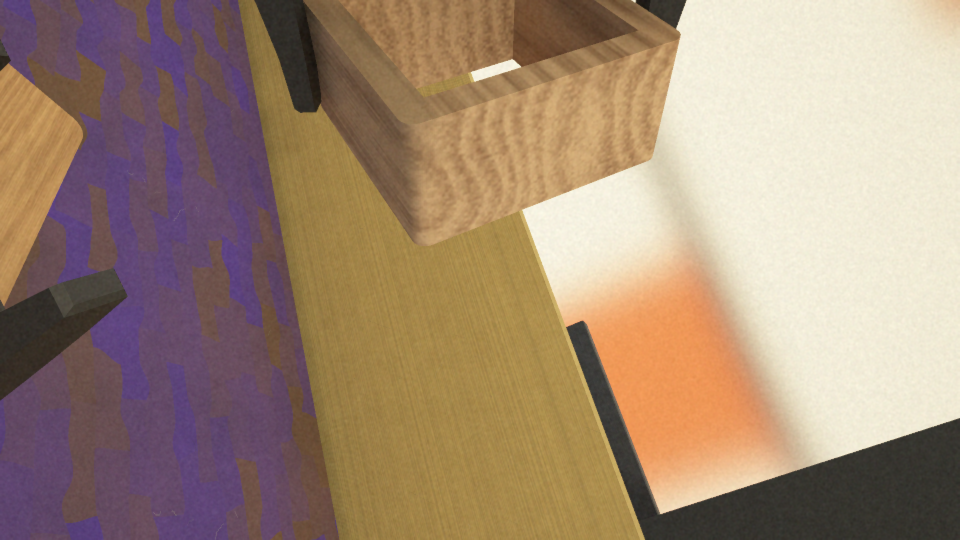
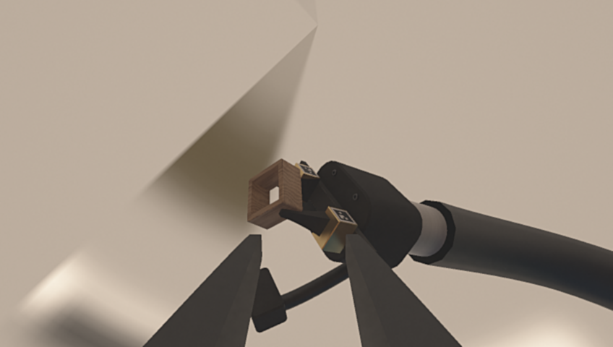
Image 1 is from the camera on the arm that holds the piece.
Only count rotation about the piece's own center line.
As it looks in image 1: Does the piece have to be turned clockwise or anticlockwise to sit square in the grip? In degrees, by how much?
Clockwise, 28 degrees
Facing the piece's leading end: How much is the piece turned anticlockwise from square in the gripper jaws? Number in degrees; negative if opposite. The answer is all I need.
-28
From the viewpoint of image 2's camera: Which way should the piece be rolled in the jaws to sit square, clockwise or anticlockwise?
Anticlockwise
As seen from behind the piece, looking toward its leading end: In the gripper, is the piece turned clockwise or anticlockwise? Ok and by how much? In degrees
Anticlockwise, 28 degrees
